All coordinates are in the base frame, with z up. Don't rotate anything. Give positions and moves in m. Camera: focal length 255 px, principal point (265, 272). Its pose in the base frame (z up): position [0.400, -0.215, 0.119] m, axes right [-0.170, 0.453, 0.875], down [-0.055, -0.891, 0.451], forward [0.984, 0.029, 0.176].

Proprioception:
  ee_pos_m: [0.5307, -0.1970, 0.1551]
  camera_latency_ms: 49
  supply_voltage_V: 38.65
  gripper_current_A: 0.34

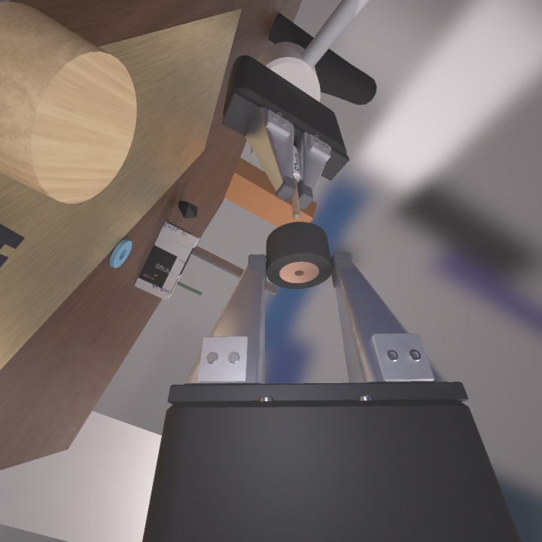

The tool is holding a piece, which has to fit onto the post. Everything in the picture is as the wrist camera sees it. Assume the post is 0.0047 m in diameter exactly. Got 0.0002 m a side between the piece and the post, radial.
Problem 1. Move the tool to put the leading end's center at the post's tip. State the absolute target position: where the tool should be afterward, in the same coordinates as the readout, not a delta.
[0.5415, -0.1820, 0.1513]
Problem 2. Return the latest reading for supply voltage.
38.65 V
